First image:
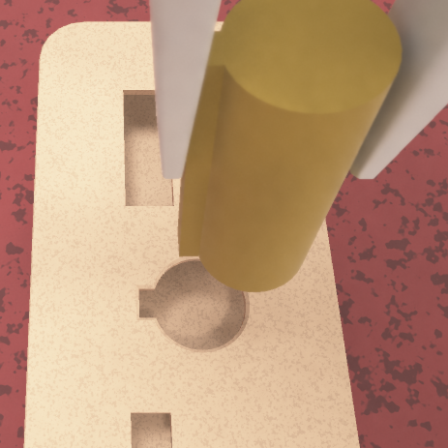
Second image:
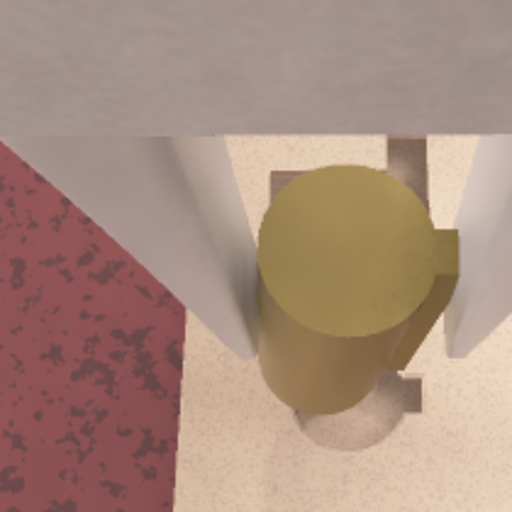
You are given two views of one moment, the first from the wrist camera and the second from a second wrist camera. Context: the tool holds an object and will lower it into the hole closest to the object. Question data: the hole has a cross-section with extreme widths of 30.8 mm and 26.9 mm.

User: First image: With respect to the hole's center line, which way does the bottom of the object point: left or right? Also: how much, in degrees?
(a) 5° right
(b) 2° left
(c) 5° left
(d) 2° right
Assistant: a

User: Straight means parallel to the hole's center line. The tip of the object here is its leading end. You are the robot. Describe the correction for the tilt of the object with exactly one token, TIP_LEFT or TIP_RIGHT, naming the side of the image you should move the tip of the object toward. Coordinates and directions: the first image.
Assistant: TIP_LEFT

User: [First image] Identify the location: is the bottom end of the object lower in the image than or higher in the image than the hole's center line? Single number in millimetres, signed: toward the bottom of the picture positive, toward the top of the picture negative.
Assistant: -4.0

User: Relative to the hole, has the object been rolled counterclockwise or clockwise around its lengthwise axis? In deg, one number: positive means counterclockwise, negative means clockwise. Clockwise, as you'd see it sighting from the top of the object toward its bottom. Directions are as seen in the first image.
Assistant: 0

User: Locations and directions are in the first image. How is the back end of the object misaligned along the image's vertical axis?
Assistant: Tilted up

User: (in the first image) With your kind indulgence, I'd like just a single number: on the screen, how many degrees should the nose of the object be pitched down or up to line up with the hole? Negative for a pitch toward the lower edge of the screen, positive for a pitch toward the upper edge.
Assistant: +6°

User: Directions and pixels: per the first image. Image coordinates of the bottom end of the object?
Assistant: [249, 241]

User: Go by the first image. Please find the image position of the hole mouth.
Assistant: [199, 302]

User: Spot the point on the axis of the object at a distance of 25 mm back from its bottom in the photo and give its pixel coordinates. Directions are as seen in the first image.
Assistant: [266, 186]

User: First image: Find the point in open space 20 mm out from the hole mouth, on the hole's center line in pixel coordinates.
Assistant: [211, 283]

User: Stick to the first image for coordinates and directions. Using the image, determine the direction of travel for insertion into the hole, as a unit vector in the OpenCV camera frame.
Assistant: [0.00, 0.38, 0.92]

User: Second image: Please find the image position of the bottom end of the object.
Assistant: [320, 353]

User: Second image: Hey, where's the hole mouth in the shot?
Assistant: [349, 394]

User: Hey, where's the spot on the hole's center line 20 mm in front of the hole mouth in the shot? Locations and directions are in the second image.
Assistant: [348, 367]

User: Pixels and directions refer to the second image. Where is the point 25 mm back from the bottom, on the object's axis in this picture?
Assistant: [329, 321]

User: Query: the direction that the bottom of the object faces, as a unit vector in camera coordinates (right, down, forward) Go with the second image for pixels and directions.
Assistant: [-0.06, 0.28, 0.96]

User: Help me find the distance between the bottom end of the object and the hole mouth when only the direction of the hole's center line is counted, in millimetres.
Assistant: 41.2

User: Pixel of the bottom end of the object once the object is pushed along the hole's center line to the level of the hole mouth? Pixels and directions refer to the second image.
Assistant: [325, 410]

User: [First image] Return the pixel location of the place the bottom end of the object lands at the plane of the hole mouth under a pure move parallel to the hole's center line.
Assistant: [217, 288]

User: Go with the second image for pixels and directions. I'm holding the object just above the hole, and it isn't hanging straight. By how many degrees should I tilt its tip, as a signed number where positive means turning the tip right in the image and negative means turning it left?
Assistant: 5°
